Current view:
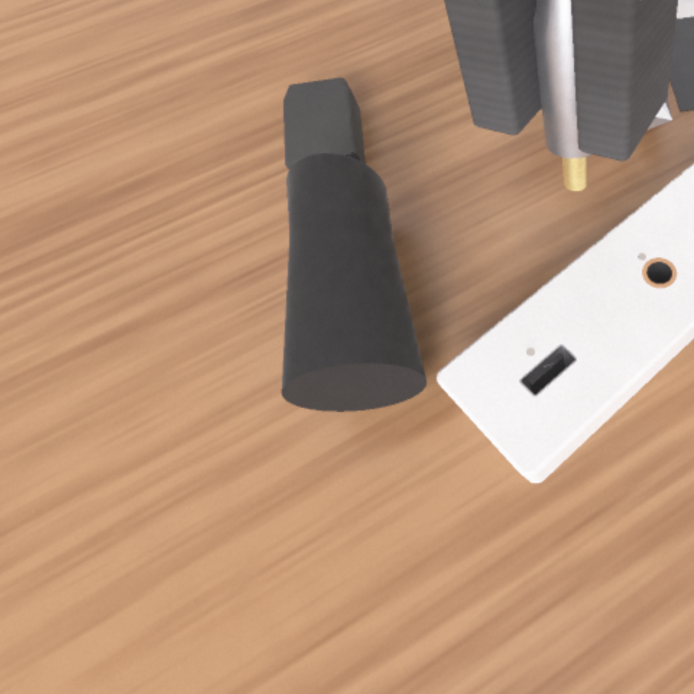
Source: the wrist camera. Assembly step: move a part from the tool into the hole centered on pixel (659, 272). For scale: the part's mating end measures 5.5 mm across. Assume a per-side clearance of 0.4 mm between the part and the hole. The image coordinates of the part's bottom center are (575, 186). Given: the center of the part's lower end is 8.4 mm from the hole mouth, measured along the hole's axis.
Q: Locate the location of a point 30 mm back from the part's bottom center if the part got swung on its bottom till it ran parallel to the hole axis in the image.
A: (570, 61)
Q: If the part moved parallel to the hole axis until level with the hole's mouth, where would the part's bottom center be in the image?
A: (577, 210)
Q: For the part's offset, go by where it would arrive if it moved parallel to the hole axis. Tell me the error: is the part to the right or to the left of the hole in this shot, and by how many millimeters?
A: To the left, 22 millimeters
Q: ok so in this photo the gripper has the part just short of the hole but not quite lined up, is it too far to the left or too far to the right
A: too far to the left
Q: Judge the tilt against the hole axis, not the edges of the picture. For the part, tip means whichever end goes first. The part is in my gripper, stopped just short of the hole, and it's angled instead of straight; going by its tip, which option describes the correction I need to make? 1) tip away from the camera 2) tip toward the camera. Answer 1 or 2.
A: 1
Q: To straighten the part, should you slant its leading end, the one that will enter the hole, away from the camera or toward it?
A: away
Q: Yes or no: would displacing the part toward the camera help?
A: Yes
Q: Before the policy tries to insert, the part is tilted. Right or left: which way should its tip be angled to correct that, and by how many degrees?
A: Left, 2 degrees
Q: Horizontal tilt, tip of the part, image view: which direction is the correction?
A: Left
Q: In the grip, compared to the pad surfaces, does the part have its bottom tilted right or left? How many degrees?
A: Left, 1°
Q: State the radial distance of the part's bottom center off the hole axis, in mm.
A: 27 mm
